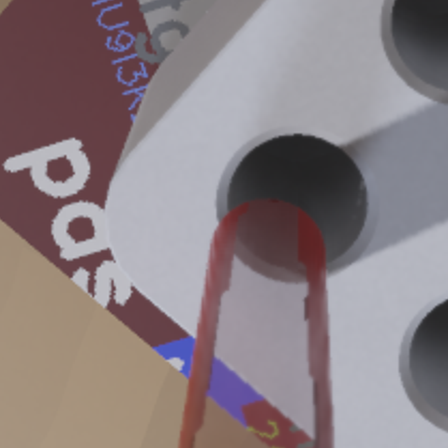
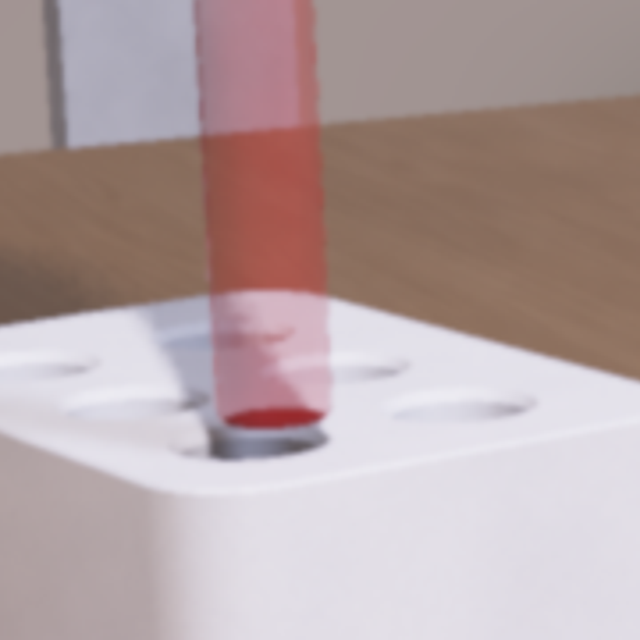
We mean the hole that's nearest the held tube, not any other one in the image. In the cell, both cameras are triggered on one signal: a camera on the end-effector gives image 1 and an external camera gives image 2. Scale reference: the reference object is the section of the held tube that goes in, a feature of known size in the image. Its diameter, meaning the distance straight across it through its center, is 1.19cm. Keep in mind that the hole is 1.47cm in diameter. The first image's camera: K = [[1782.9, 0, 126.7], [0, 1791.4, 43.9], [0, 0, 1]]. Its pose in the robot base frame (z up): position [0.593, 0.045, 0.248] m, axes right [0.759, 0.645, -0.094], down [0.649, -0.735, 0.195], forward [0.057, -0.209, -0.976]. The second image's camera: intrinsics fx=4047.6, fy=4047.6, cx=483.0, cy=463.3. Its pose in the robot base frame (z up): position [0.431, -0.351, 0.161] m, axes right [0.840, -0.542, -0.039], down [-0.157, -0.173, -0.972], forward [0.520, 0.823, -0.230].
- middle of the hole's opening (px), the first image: (297, 205)
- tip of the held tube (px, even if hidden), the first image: (267, 251)
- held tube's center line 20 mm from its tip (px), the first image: (263, 319)
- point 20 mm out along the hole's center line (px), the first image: (297, 266)
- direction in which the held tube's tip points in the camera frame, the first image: [0.09, -0.19, 0.98]
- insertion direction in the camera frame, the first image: [0.09, -0.19, 0.98]
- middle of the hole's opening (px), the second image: (249, 442)
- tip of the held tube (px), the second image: (275, 418)
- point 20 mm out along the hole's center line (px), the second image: (239, 250)
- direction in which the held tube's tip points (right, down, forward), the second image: [0.04, 0.97, 0.23]
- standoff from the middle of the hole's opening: 3.3 mm
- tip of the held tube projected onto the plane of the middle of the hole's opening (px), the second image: (276, 450)
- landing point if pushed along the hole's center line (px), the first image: (268, 242)
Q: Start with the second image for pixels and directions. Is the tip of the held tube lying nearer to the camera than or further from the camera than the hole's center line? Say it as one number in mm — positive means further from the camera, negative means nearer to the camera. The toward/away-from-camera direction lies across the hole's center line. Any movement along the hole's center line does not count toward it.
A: -4.2
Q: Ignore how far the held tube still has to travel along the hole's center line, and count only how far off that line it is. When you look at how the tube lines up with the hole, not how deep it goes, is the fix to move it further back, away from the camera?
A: Yes
